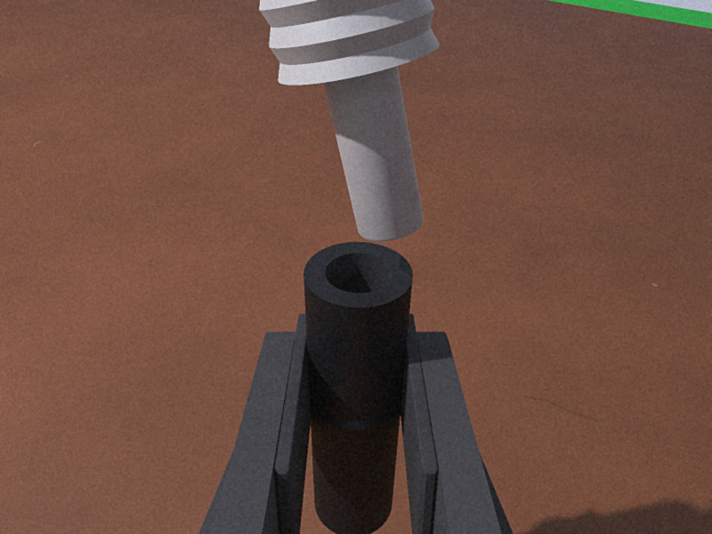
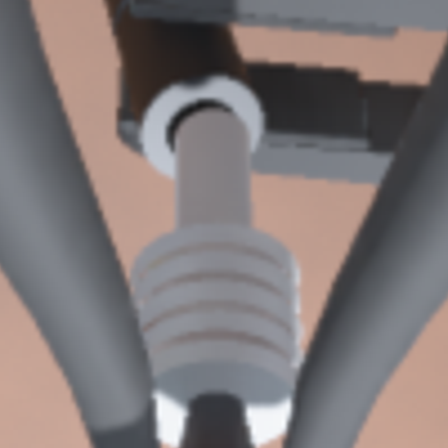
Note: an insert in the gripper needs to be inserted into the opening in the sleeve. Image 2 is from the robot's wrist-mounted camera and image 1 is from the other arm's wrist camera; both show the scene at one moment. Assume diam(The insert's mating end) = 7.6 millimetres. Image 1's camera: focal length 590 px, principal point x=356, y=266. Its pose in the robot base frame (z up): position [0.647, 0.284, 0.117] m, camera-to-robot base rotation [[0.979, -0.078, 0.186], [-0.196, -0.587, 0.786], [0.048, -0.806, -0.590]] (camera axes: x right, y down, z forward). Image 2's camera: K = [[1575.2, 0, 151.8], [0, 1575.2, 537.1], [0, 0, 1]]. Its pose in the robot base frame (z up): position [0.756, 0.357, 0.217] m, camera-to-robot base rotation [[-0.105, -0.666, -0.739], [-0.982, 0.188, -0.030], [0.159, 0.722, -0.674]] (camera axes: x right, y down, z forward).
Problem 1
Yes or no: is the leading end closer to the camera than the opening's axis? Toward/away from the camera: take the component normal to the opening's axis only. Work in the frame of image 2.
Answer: Yes
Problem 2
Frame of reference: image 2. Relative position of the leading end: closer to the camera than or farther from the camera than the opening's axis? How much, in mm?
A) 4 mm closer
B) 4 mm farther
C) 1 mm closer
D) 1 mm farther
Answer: A
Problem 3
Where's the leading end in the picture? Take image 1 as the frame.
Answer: x=391, y=226
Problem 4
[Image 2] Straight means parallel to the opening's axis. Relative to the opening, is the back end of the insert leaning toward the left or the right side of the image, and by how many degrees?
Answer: Toward the left side, 13 degrees
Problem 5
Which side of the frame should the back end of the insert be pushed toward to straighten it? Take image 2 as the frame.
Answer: Right
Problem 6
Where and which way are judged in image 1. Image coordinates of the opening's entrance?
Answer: x=358, y=272
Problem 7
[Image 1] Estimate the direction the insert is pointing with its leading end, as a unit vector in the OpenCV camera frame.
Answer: [0.21, 0.86, 0.46]
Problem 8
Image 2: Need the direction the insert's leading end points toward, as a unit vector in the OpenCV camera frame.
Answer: [0.01, -0.87, 0.49]
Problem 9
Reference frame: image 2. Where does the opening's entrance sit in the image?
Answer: x=202, y=130
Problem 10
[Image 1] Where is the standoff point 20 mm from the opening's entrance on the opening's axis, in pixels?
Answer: x=361, y=110
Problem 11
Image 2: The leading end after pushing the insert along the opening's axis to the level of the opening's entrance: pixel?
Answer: x=202, y=101
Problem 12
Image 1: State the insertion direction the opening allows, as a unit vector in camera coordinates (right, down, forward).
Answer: [-0.01, 0.81, 0.59]
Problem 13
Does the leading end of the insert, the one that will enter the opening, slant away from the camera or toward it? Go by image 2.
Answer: toward
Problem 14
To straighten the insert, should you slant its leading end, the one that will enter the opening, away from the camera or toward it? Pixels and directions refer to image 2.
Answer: away
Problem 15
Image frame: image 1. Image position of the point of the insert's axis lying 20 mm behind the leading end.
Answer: x=354, y=43
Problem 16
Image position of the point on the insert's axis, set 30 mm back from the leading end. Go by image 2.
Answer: x=215, y=379
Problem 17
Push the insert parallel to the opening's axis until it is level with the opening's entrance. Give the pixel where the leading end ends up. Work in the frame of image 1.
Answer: x=388, y=270
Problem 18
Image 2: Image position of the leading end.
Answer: x=213, y=135
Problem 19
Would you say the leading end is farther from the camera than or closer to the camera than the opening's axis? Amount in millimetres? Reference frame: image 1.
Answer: Farther, 1 mm
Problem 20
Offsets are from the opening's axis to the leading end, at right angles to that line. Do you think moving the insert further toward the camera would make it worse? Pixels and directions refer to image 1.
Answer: No
